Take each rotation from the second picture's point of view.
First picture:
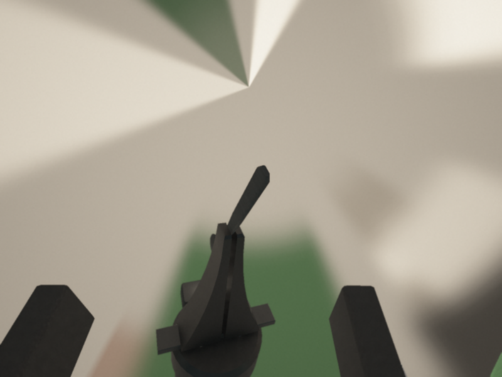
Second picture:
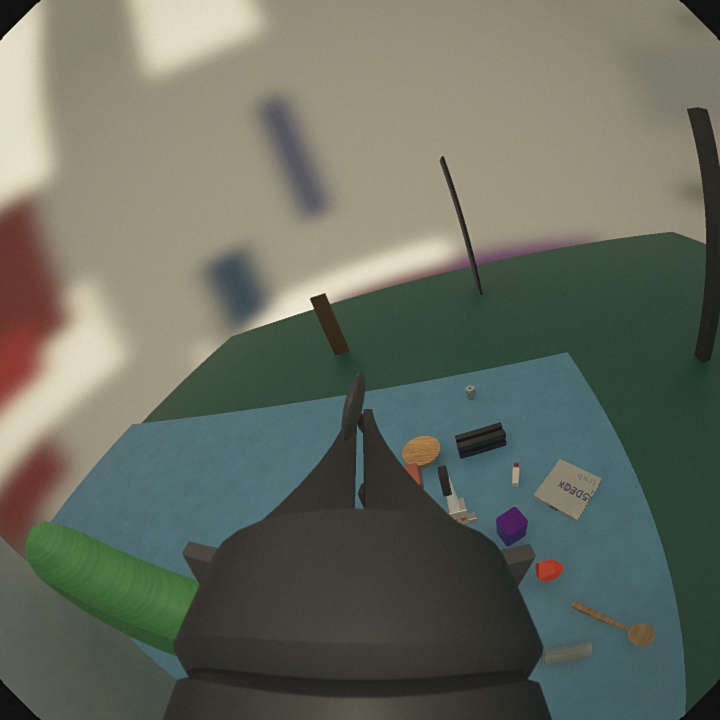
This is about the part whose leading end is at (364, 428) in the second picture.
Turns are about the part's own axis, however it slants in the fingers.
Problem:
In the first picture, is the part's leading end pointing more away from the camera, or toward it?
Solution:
Toward
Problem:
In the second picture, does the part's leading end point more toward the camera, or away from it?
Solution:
Away
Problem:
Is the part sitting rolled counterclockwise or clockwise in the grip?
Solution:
Clockwise
